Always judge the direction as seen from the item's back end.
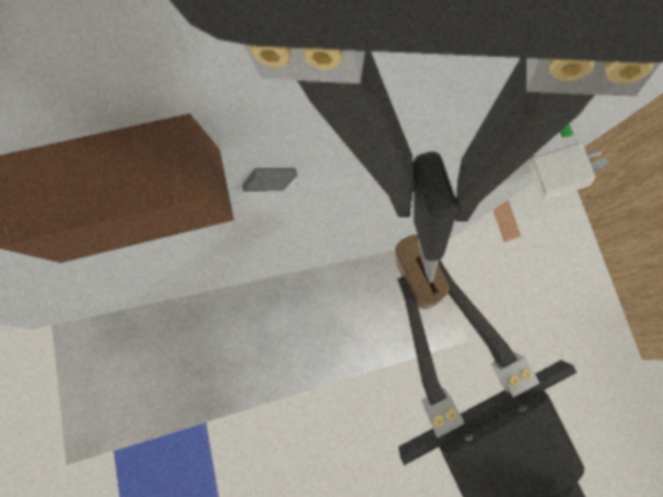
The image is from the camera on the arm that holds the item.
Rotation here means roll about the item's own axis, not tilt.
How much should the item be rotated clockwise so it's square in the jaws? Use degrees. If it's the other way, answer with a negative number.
21
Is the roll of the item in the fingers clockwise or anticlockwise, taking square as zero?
anticlockwise
